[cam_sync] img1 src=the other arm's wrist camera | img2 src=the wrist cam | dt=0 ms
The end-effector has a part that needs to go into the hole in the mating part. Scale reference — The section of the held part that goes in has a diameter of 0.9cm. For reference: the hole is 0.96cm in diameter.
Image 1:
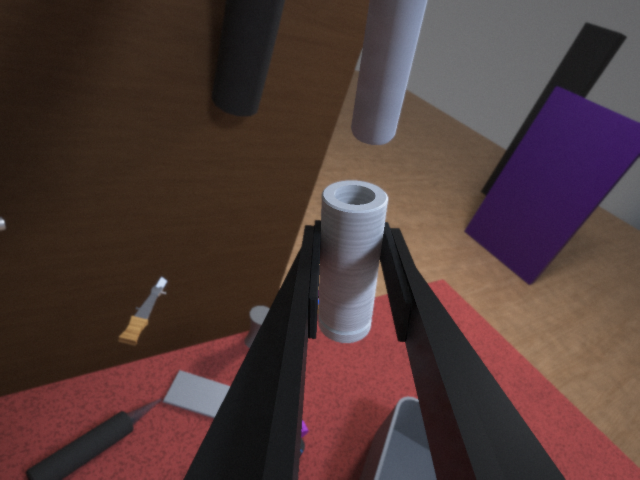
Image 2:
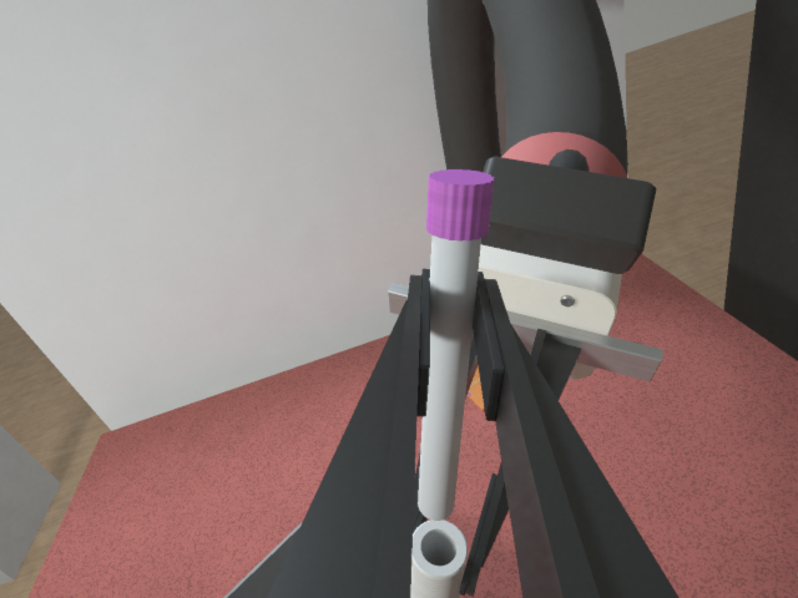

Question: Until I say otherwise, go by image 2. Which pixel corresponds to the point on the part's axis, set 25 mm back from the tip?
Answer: (441,430)
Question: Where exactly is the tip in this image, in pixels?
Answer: (435,506)
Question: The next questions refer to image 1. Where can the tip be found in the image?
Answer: (372,133)
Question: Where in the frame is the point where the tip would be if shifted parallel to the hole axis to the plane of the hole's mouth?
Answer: (365,199)
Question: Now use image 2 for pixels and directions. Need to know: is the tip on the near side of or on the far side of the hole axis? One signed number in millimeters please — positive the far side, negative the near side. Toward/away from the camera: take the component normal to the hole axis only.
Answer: 2.9
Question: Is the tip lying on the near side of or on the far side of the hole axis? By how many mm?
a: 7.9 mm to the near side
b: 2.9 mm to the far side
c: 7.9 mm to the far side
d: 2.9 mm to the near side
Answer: b
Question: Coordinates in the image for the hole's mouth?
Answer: (438,547)
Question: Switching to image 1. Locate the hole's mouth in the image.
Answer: (354,194)
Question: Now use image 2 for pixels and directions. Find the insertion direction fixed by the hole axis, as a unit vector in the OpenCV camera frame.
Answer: [0.00, 0.77, 0.64]
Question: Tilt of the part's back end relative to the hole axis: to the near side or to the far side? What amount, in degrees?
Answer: 12° to the far side
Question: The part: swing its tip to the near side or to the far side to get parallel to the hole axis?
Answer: Far side
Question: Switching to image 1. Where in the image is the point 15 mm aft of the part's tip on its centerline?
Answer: (386,59)
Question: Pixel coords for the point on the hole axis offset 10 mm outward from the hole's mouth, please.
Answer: (358,153)
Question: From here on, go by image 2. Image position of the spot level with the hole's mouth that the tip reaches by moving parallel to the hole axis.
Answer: (433,535)
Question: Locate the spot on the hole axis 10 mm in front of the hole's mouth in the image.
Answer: (440,529)
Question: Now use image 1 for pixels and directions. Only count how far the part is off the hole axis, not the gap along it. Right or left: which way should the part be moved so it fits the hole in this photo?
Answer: left
